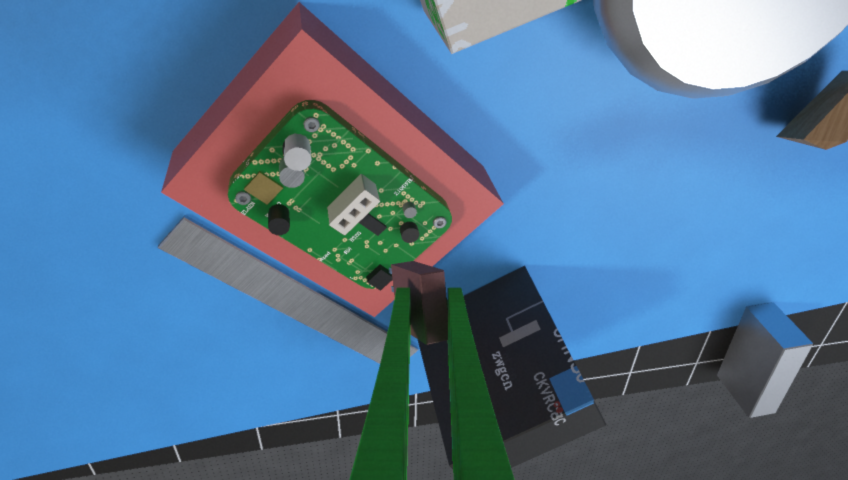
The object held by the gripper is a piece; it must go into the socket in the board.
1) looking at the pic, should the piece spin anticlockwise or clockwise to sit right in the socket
clockwise
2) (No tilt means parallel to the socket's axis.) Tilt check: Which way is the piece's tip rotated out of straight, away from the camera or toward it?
The tip is rotated 30° away from the camera.
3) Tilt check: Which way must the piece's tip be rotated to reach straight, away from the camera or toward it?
The tip must be rotated 30° toward the camera.
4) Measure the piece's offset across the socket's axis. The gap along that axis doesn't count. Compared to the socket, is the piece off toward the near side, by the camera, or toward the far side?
Toward the far side, 1.6 mm.
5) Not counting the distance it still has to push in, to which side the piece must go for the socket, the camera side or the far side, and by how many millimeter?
To the camera side, 1.6 mm.
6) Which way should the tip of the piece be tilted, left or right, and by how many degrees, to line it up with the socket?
Right, 15 degrees
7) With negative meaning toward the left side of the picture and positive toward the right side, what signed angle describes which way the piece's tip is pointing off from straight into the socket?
-15°
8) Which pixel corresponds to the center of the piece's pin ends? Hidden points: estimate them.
(394, 288)
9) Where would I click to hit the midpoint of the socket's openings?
(354, 213)
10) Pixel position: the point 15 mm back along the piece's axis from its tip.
(413, 297)
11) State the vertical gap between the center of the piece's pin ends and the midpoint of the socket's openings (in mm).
36.6
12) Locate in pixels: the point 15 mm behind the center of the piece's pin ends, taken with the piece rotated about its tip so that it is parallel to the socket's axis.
(403, 327)
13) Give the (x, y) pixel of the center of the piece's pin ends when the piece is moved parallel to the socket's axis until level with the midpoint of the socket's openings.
(376, 212)
